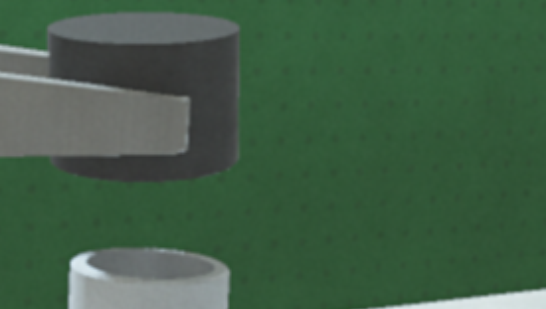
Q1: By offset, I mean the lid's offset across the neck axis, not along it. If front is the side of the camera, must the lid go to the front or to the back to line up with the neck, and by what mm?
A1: To the front, 3.9 mm.
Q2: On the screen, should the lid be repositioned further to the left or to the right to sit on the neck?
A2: It should be repositioned further to the right.
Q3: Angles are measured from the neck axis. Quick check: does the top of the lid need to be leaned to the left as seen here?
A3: No.
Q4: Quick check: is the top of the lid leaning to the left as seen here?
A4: Yes.
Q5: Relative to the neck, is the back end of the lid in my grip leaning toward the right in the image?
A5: No
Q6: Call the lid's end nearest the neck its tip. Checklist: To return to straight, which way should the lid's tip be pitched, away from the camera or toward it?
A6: The tip should be pitched 5° toward the camera.
